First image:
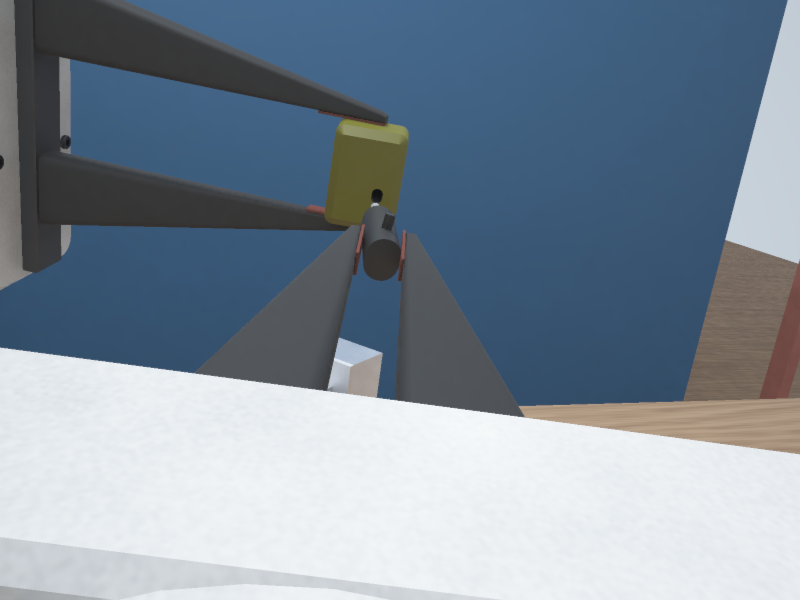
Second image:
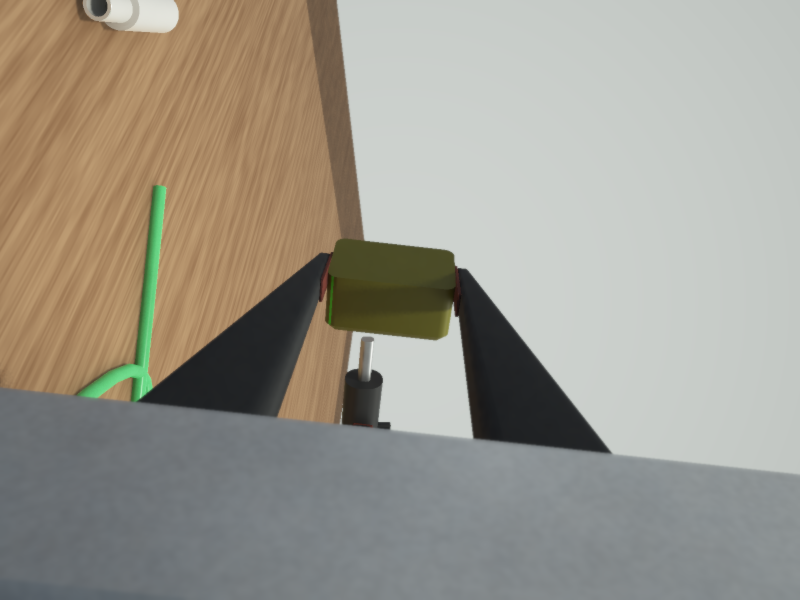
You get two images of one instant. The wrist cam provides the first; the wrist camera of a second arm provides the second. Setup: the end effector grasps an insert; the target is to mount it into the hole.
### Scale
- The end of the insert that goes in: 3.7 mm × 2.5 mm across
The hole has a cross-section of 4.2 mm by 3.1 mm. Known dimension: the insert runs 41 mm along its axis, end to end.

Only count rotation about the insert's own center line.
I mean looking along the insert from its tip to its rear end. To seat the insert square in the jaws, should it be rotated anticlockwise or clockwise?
Clockwise
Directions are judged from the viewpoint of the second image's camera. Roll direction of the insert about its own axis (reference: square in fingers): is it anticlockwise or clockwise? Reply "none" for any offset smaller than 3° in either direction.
Anticlockwise
